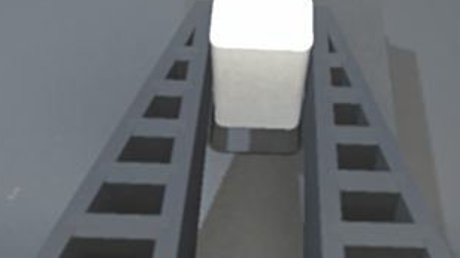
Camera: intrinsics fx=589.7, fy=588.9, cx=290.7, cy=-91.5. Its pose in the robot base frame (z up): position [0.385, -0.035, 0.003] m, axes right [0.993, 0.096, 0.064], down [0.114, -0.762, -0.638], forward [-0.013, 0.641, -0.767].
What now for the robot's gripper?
It's lined up and straight, so push it straight in.
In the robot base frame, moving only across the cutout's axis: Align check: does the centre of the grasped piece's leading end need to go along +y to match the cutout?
No
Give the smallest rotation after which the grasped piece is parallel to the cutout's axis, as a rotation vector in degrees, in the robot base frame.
[0, 0, 0]
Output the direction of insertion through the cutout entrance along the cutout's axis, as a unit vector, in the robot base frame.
[0.01, -0.08, -1.00]
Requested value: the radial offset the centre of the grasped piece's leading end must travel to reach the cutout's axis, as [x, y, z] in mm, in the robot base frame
[-0.1, -0.6, 0.1]
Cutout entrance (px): x=256, y=118
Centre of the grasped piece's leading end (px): x=258, y=101
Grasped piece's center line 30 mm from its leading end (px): x=262, y=21
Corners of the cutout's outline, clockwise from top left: x=214, y=87, x=301, y=91, x=301, y=151, x=208, y=148
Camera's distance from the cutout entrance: 13.7 cm
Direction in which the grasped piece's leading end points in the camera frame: [-0.06, 0.70, 0.71]
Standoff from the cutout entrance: 6.9 mm
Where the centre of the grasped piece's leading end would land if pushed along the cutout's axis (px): x=257, y=115
